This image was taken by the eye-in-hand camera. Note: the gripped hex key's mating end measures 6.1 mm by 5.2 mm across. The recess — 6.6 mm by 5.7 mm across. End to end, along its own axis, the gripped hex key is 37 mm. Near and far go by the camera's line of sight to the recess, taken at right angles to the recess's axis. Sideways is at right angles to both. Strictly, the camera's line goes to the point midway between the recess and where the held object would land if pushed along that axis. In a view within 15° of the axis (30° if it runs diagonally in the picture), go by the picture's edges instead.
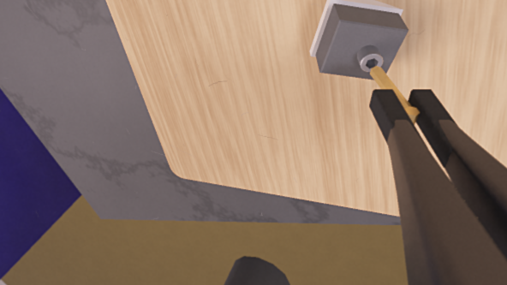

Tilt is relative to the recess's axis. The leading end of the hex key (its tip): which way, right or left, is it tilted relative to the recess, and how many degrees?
Left, 10°
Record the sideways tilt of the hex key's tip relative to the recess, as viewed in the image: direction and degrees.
Left, 10°
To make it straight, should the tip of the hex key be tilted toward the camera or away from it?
The tip should be tilted 6° away from the camera.
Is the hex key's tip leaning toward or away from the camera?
It's leaning toward the camera.
